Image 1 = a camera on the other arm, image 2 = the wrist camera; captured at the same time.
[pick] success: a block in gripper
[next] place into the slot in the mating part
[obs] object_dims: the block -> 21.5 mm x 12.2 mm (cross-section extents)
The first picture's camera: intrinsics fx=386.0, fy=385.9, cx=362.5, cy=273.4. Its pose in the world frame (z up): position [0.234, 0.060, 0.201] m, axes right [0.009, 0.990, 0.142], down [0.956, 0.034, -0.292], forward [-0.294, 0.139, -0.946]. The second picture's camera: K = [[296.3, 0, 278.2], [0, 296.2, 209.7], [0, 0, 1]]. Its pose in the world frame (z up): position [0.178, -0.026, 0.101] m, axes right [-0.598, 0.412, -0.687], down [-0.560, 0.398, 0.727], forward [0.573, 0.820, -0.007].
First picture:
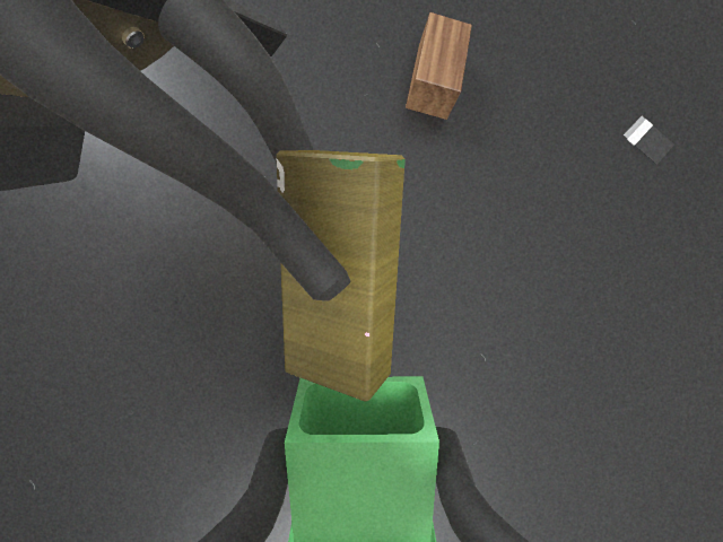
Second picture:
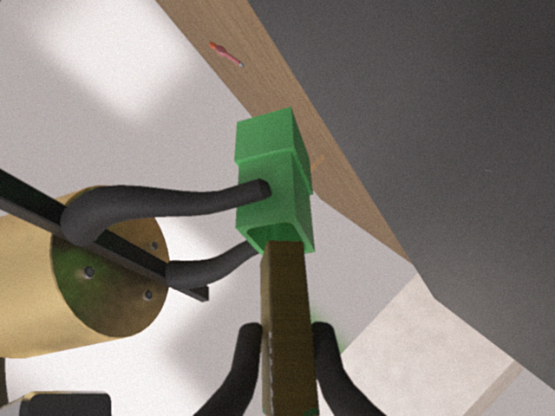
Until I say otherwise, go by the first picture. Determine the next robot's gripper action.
Tilt the block's tail end 2 degrees left, pivoting on its tip. Turn it 28 degrees counterclockwise, as seen from its tail end. Shift the block 5.3 mm right and 2.3 mm toward the camera. Then push it straight in.
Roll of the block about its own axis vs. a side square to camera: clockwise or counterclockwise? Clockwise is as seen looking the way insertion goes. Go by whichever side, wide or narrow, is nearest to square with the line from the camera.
Clockwise
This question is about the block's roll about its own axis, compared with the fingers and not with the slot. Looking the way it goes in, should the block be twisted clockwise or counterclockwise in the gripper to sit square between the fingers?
It should be twisted counterclockwise in the gripper.
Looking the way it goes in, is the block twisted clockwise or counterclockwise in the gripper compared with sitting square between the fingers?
It's twisted clockwise in the gripper.
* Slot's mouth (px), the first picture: (361, 405)
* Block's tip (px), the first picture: (337, 374)
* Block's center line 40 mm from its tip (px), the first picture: (340, 197)
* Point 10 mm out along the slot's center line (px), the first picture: (361, 368)
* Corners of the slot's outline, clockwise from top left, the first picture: (307, 382), (415, 381), (427, 434), (296, 435)
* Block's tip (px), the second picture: (280, 252)
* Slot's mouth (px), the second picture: (278, 241)
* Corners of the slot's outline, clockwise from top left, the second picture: (243, 229), (291, 220), (309, 251), (268, 257)
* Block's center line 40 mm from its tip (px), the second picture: (286, 381)
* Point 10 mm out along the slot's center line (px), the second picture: (279, 265)
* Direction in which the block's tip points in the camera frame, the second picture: [-0.05, -0.87, 0.50]
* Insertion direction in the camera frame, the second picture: [-0.03, -0.85, 0.53]
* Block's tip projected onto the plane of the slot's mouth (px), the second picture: (279, 234)
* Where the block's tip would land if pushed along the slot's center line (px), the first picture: (338, 399)
